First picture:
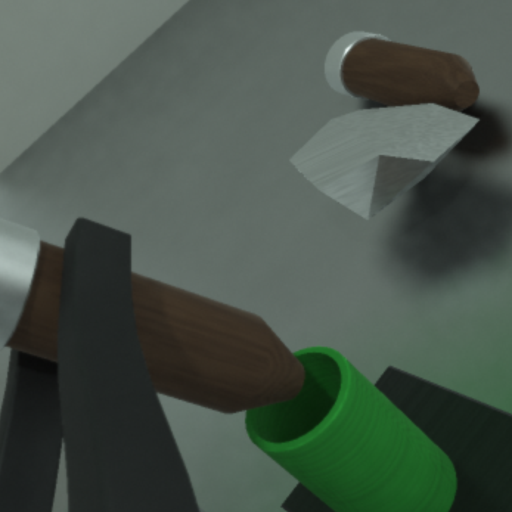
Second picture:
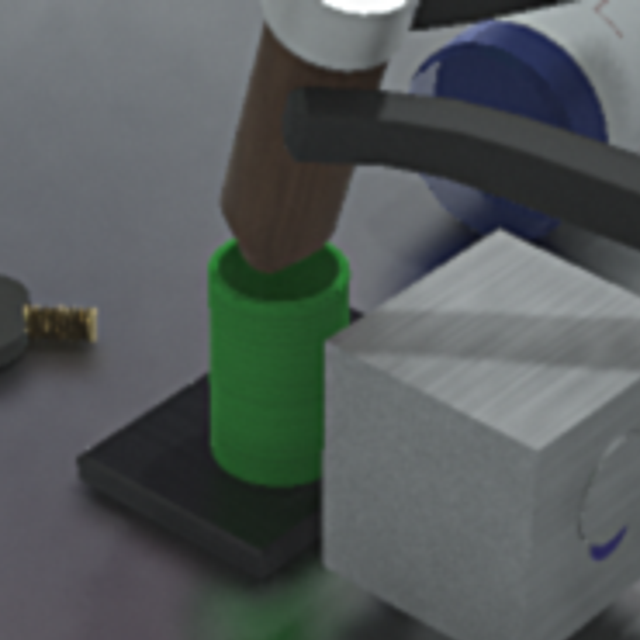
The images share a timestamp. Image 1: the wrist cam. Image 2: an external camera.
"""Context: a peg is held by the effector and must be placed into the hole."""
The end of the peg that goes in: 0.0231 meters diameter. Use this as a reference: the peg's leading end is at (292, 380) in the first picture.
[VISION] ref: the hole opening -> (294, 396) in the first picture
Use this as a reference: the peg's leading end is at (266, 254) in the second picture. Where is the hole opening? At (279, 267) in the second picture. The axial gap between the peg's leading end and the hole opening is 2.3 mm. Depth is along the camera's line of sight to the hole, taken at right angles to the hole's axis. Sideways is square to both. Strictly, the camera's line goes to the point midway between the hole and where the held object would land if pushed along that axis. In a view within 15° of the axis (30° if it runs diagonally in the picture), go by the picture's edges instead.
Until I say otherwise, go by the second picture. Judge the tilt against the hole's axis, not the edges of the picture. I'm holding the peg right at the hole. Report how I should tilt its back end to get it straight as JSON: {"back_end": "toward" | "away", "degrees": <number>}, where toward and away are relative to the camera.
{"back_end": "away", "degrees": 19}

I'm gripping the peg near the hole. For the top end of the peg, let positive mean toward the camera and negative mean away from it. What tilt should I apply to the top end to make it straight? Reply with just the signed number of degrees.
-19

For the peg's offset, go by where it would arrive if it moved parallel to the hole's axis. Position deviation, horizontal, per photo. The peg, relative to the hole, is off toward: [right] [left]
Left

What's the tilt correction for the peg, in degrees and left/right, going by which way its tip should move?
11° right

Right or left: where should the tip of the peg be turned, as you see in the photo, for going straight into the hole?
right

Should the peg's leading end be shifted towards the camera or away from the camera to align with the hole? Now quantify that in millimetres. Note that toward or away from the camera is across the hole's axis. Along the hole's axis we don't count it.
1 mm towards

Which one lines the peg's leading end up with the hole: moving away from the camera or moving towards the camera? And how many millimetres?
1 mm towards
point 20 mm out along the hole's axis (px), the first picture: (238, 346)
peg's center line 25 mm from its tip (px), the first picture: (195, 349)
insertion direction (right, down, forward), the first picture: [0.72, 0.59, 0.36]
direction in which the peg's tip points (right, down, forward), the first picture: [0.92, 0.30, 0.24]
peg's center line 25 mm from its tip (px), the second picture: (290, 170)
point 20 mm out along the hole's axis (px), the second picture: (279, 176)
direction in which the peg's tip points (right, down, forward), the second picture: [-0.24, 0.40, 0.89]
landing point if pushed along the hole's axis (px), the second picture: (266, 264)
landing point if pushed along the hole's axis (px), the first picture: (298, 386)
